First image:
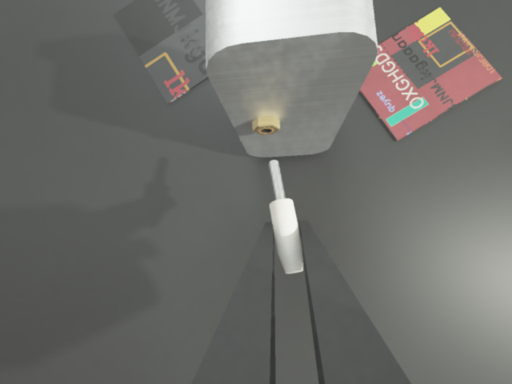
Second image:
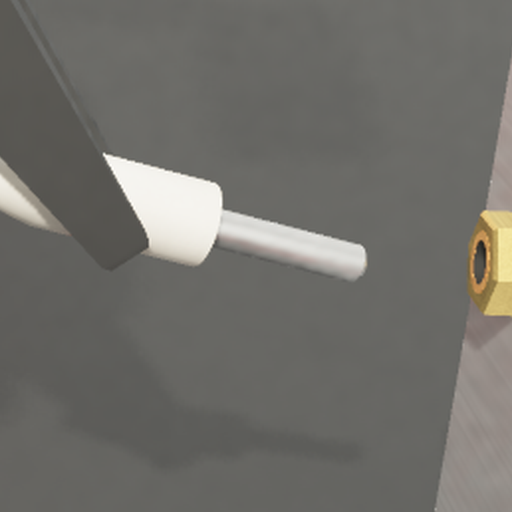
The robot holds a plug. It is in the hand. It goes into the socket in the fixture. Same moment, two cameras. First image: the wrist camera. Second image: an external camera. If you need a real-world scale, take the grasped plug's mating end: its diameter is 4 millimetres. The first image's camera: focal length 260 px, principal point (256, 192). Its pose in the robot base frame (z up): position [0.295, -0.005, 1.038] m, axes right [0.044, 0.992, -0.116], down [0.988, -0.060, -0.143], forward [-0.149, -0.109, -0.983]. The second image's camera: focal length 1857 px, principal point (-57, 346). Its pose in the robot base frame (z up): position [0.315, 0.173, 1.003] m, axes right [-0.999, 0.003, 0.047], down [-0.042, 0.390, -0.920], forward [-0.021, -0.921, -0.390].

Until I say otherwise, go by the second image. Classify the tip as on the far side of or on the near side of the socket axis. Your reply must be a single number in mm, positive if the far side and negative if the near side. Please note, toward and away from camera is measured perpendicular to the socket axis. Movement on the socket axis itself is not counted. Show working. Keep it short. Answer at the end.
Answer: The second image: tip at (360, 265), socket at (480, 262)
The first image: tip at (273, 161), socket at (266, 130)
Let g be the gap along the axis, d the offset away from the second image's camera, and s the offset downward in the second image
s ≈ 0.9 mm
In the second image it looks 11.9 mm out along the axis: 0.96 g + 0.29 d = 11.9
In the first image it looks 2.2 mm across the axis (right is positive): -0.92 d + 0.4 s = 2.2
Solving: g = 13.0 mm, d = -2.0 mm
So: -2.0
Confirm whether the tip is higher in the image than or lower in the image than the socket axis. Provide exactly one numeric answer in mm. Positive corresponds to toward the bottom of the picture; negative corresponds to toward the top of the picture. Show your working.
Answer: Tip at (360, 265), socket at (480, 262)
Gap along the axis ≈ 13.1 mm
Pushed straight in, it lands at (485, 271)
Its miss has a component of 8.5 px toward the bottom of the picture
Scale that way ≈ 9.53 px/mm
Offset = 8.5 / 9.53 = 0.9 mm
So: +0.9
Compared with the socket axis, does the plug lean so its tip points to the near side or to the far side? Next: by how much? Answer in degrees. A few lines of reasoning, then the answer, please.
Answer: If it were straight, the plug would be seen about 77° from end-on
It's seen about 65° from end-on
Its back end leans 77 - 65 = 12° to the near side, so its tip points to the far side
So: 12° to the far side
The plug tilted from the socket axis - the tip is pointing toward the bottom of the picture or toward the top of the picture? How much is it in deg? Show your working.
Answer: Tip at (360, 265)
30 mm back along its center line: (94, 196)
If it were straight, that would be at (74, 251)
The difference has a component of 55.0 px toward the top of the picture
At about 9.78 px/mm, that's 55.0 / 9.78 = 5.6 mm
Its back end leans asin(5.6 / 30) = 11° that way, so its tip points toward the bottom of the picture
So: 11° down
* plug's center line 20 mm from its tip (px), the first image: (281, 208)
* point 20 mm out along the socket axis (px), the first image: (268, 179)
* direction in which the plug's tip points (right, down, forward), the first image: [-0.14, -0.91, 0.40]
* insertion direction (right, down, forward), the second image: [1.00, 0.05, 0.01]
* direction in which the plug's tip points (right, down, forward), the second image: [0.95, 0.22, 0.23]
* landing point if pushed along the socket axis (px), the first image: (271, 130)
